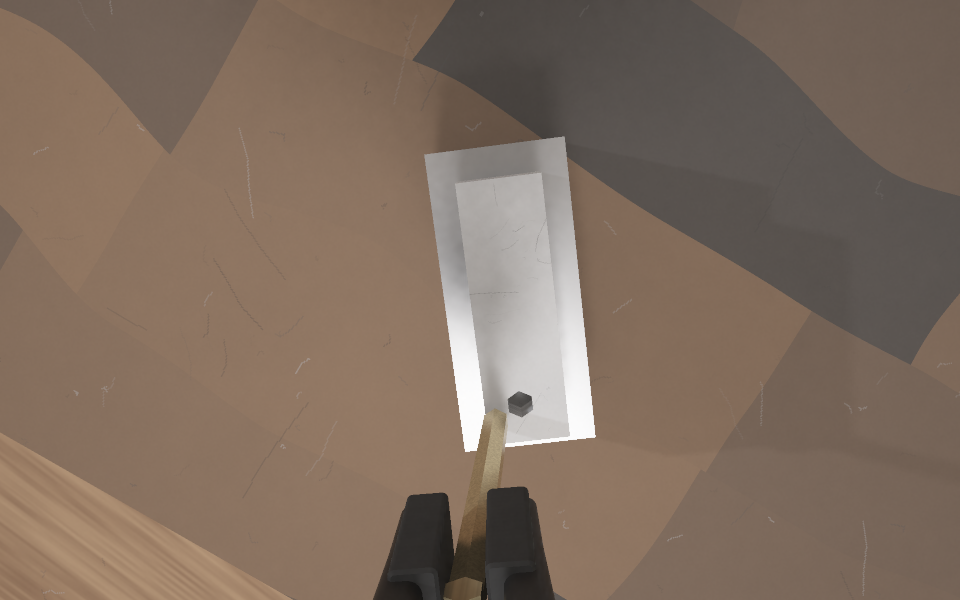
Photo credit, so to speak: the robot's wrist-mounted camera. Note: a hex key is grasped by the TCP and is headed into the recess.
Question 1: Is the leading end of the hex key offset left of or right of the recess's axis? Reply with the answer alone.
Left

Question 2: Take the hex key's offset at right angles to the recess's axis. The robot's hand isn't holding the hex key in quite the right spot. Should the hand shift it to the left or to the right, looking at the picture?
It should shift it to the right.

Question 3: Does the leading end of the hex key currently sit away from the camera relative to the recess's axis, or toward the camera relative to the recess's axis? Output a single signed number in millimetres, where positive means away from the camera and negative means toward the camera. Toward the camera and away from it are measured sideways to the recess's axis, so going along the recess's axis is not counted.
3

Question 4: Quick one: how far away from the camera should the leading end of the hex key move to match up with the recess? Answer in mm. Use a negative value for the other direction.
-3

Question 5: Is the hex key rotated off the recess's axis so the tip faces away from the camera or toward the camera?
Toward

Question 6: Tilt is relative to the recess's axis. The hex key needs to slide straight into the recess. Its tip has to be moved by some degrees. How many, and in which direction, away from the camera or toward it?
2 degrees, away from the camera.
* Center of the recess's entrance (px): (520, 404)
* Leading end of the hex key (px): (496, 420)
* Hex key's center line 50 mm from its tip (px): (477, 531)
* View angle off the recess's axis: 19 degrees
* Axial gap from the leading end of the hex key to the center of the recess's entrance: 2 mm
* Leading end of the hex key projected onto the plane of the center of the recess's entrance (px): (496, 417)
